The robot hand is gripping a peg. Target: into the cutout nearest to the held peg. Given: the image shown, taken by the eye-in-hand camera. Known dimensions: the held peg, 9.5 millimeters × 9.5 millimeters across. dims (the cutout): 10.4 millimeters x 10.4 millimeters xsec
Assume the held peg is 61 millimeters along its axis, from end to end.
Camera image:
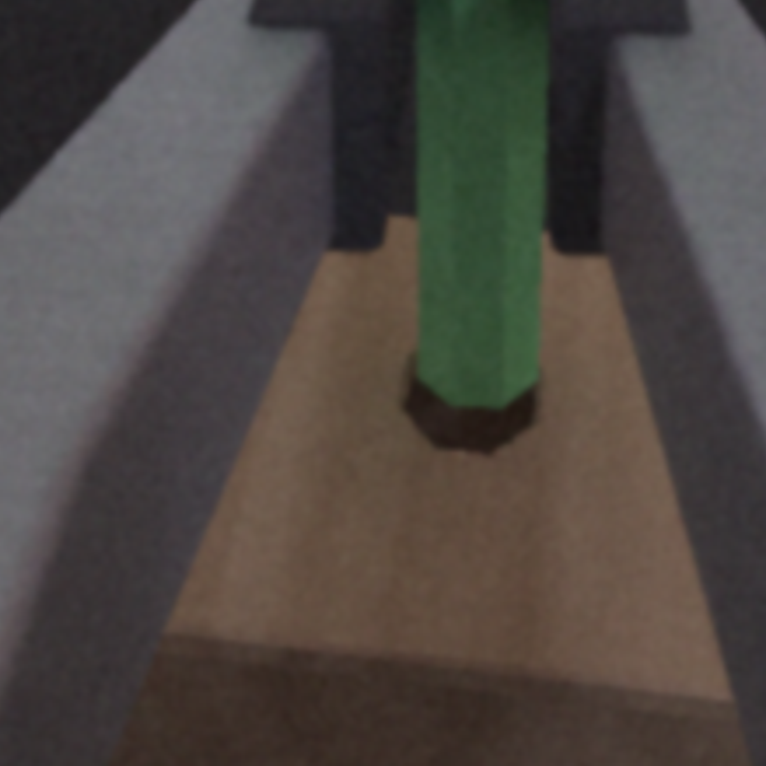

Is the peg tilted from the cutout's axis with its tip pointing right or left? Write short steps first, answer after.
Tip at [479, 358]
30 mm back along its center line: [483, 33]
If it were straight, that would be at [497, 58]
The difference has a component of 15.0 px left
At about 13.66 px/mm, that's 15.0 / 13.66 = 1.1 mm
Its top leans asin(1.1 / 30) = 2° that way, so its tip points right
Answer: right
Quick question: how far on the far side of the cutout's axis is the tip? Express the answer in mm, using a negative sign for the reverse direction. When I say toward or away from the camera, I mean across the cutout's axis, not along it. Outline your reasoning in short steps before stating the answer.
Tip at [479, 358], cutout at [471, 389]
Gap along the axis ≈ 2.8 mm
Pushed straight in, it lands at [478, 383]
Its miss has a component of 6.0 px to the far side
Scale that way ≈ 10.8 px/mm
Offset = 6.0 / 10.8 = 0.6 mm
Answer: 0.6
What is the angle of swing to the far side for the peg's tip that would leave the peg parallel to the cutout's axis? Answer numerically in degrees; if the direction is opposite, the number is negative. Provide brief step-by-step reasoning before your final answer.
If it were straight, the peg would be seen about 40° from end-on
It's seen about 46° from end-on
Its top leans 46 - 40 = 6° to the far side, so its tip points to the near side
Answer: 6
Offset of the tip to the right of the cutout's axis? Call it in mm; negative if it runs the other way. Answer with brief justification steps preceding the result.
Tip at [479, 358], cutout at [471, 389]
Gap along the axis ≈ 2.8 mm
Pushed straight in, it lands at [478, 383]
Its miss has a component of 6.1 px right
Scale that way ≈ 12.42 px/mm
Offset = 6.1 / 12.42 = 0.5 mm
Answer: 0.5
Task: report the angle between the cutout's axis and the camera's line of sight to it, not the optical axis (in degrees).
39
